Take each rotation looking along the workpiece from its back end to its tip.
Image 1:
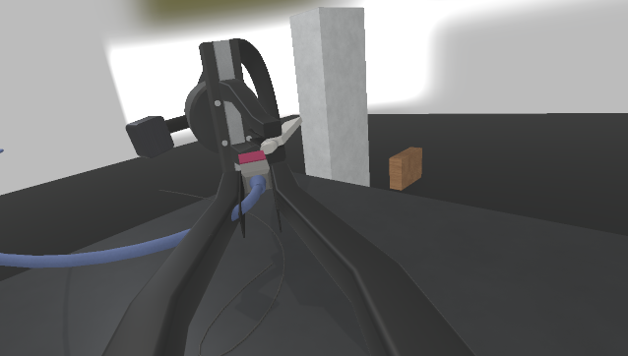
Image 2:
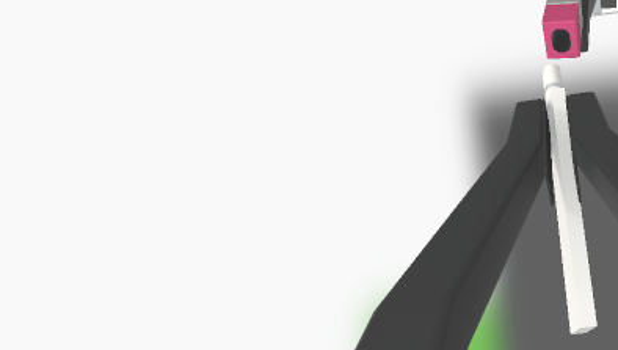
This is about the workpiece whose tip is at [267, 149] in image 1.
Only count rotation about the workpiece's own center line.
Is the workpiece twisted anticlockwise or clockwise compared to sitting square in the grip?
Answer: Clockwise

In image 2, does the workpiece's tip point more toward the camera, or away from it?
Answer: Away

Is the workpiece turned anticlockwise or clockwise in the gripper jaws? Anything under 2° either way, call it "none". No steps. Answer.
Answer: Clockwise

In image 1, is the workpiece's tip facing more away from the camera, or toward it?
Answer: Toward
